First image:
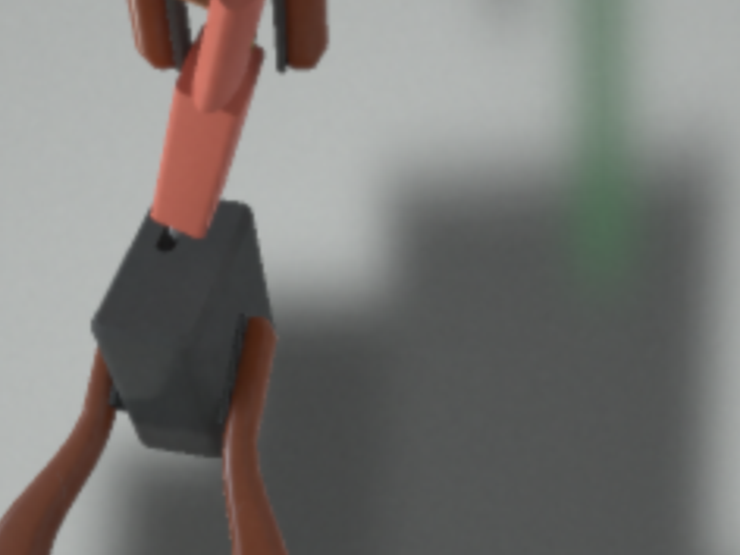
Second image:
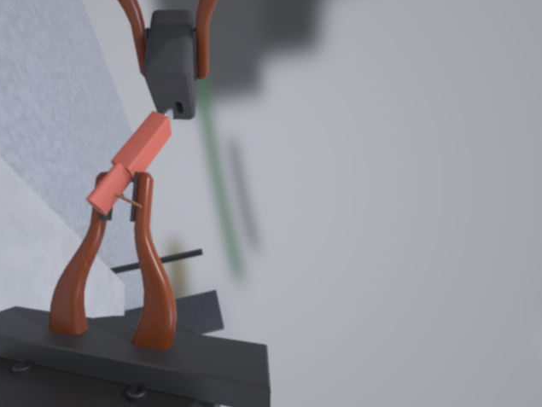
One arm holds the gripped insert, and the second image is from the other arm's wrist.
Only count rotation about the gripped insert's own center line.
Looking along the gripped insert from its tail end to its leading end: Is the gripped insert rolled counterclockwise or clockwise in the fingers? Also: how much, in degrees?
clockwise, 13 degrees
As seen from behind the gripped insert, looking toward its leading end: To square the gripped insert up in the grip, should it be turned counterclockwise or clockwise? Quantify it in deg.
counterclockwise, 13 degrees
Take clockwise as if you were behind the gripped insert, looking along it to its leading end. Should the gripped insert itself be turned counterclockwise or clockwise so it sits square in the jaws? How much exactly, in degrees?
counterclockwise, 13 degrees
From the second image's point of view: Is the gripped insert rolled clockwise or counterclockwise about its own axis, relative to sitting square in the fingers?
clockwise
